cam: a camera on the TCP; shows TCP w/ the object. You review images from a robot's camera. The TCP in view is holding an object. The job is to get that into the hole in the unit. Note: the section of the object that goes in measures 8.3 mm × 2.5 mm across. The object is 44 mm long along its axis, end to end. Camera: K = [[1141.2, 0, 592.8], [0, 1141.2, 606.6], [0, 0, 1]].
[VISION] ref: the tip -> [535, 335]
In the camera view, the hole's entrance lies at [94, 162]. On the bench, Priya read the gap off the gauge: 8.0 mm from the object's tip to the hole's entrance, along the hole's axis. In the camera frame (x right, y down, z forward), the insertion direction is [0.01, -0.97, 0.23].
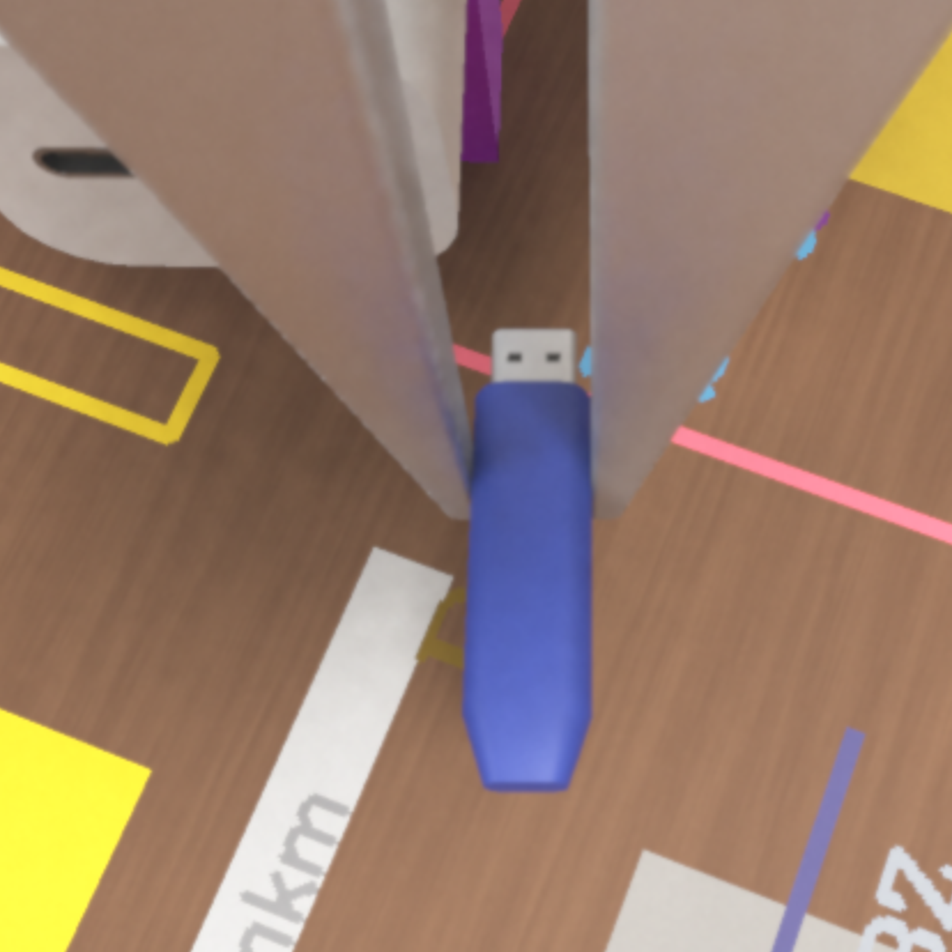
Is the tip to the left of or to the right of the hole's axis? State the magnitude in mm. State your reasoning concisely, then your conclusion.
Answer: Tip at [535, 335], hole at [94, 162]
Gap along the axis ≈ 8.0 mm
Pushed straight in, it lands at [536, 259]
Its miss has a component of 447.2 px right
Scale that way ≈ 11.32 px/mm
Offset = 447.2 / 11.32 = 39.5 mm
Answer: Right, 39.5 mm
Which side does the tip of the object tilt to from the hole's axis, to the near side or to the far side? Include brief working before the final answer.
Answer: If it were straight, the object would be seen about 63° from end-on
It's seen about 56° from end-on
Its back end leans 63 - 56 = 7° to the near side, so its tip points to the far side
Answer: Far side
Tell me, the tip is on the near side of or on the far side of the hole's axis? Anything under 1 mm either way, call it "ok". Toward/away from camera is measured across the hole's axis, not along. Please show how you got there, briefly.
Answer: Tip at [535, 335], hole at [94, 162]
Gap along the axis ≈ 8.0 mm
Pushed straight in, it lands at [536, 259]
Its miss has a component of 31.9 px to the far side
Scale that way ≈ 5.98 px/mm
Offset = 31.9 / 5.98 = 5.3 mm
Answer: Far side
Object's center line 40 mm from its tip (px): [526, 742]
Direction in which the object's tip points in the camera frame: [0.00, -0.94, 0.35]
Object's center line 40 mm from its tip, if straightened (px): [526, 752]
